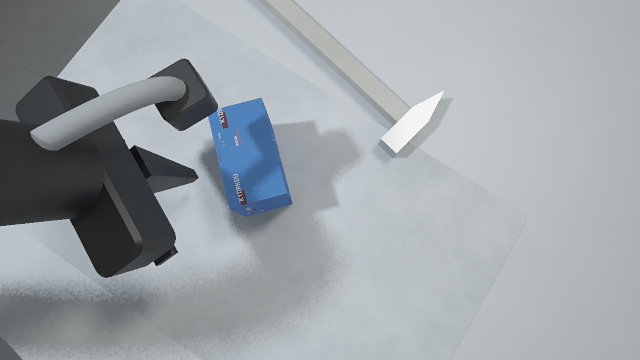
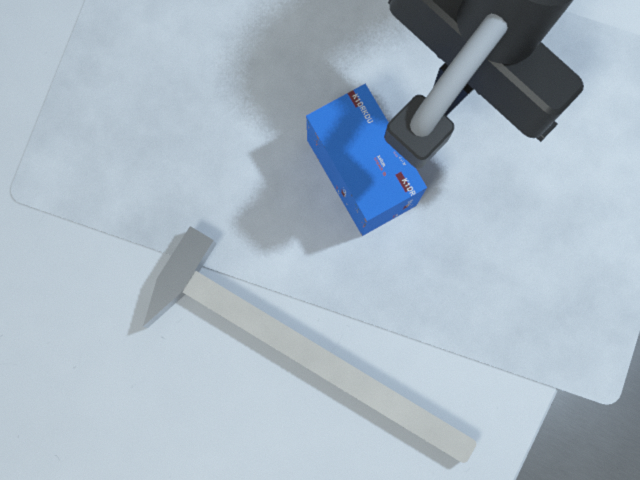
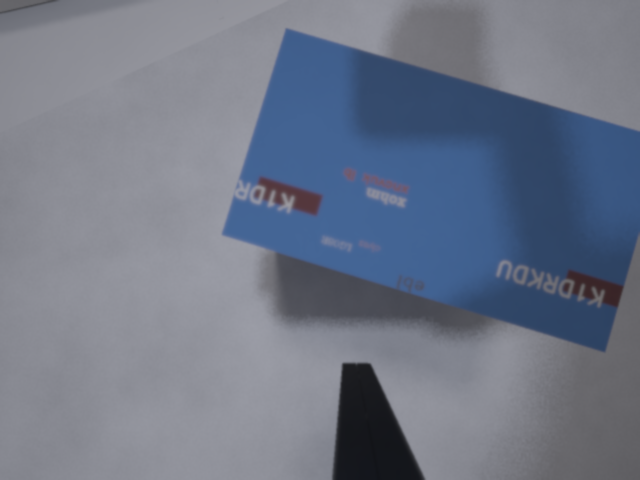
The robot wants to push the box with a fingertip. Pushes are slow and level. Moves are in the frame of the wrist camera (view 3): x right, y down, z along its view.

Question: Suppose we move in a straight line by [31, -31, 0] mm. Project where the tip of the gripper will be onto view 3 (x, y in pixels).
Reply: [456, 268]

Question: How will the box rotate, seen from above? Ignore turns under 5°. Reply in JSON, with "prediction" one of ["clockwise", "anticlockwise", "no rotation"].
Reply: {"prediction": "anticlockwise"}
